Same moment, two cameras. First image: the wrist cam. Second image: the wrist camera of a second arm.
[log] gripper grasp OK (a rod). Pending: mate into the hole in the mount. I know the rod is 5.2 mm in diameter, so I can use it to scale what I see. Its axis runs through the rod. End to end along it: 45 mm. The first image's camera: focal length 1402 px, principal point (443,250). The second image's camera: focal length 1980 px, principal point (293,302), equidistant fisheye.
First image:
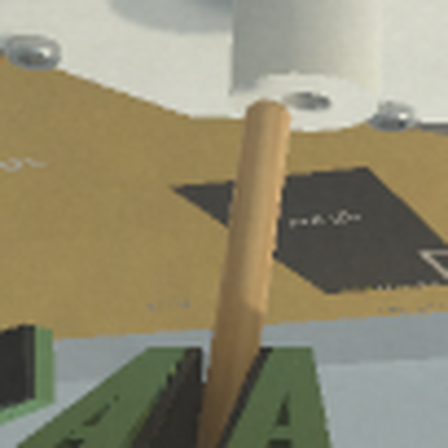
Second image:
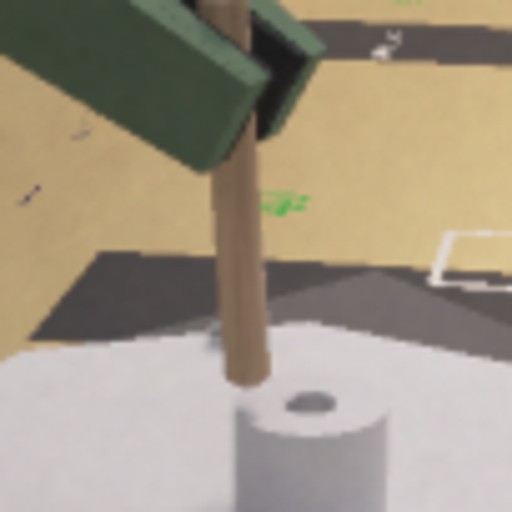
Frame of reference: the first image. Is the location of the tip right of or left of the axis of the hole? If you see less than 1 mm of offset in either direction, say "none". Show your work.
Tip at (269,105), hole at (304,103)
Gap along the axis ≈ 2.7 mm
Pushed straight in, it lands at (270,82)
Its miss has a component of 34.3 px left
Scale that way ≈ 8.84 px/mm
Offset = 34.3 / 8.84 = 3.9 mm
=> Left
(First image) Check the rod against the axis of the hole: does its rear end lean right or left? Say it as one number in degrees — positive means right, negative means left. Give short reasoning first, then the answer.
Tip at (269,105)
30 mm back along its center line: (232,369)
If it were straight, that would be at (259,370)
The difference has a component of 27.5 px left
At about 9.59 px/mm, that's 27.5 / 9.59 = 2.9 mm
Its rear end leans asin(2.9 / 30) = 6° that way, so its tip points right
=> -6
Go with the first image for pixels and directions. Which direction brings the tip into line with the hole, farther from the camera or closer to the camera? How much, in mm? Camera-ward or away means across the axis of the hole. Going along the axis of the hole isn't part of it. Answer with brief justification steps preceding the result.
The first image: tip at (269,105), hole at (304,103)
The second image: tip at (248,381), hole at (310,403)
Let g be the gap along the axis, d the offset away from the first image's camera, and s the offset to the right in the first image
s ≈ -3.9 mm
In the first image it looks 0.4 mm out along the axis: 0.92 g + 0.38 d = 0.4
In the second image it looks -6.8 mm across the axis (right is positive): 0.83 d + 0.55 s = -6.8
Solving: g = 2.8 mm, d = -5.6 mm
=> 5.6 mm farther
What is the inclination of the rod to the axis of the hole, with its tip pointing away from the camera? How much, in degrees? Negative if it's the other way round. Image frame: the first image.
-1
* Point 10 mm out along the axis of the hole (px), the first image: (301,185)
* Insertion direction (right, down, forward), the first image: [0.00, -0.96, 0.28]
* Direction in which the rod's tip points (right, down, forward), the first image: [0.10, -0.95, 0.28]
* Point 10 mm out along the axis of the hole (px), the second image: (310,318)
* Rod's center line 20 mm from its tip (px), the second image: (236,213)
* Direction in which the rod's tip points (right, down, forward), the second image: [0.05, 0.90, 0.43]
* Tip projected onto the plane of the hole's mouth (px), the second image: (248,403)
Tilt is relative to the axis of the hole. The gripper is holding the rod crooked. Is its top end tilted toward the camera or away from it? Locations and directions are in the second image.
toward
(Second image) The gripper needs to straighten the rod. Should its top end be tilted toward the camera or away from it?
away
